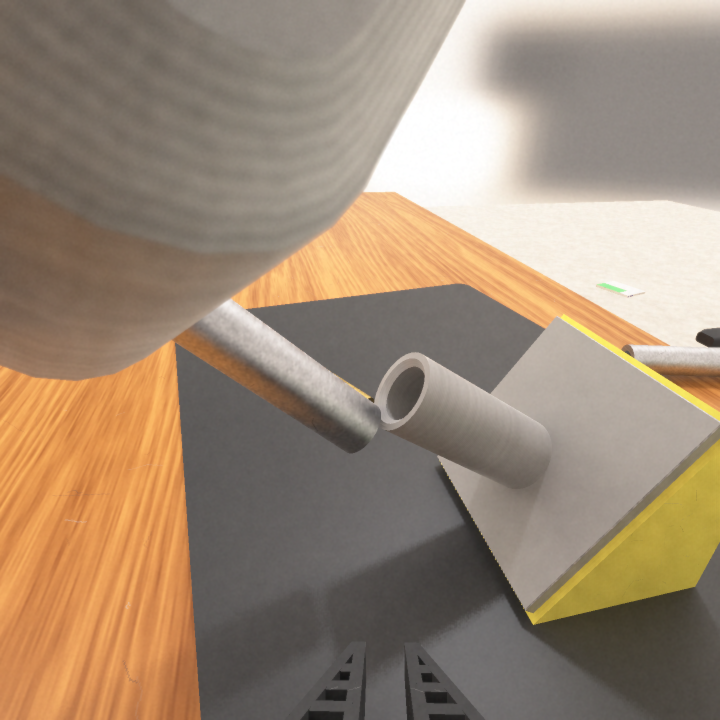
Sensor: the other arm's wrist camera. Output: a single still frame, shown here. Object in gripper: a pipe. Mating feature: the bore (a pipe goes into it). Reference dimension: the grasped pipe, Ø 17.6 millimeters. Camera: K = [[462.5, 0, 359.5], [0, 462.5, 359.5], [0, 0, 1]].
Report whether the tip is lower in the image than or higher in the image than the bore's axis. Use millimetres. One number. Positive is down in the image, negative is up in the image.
16.0
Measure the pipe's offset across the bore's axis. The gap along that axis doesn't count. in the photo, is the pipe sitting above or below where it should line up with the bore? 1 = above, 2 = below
2
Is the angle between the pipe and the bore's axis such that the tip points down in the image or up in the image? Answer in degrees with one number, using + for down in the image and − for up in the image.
8.5
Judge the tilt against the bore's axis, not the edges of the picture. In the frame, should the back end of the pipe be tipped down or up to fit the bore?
down
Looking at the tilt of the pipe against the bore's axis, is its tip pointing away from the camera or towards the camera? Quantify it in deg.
away, 1.0 degrees
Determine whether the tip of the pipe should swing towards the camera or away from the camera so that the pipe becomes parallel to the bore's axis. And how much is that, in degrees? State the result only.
towards, 1.0 degrees
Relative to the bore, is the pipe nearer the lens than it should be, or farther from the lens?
Farther
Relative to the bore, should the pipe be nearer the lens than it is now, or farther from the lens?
Nearer
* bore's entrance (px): (400, 390)
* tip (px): (361, 428)
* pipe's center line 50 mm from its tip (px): (229, 338)
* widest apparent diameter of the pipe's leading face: 56 px
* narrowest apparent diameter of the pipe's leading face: 29 px
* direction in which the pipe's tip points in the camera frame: [0.71, 0.55, 0.44]
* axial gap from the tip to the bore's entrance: 2.9 mm
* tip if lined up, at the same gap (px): (393, 386)
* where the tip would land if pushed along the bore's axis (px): (368, 431)
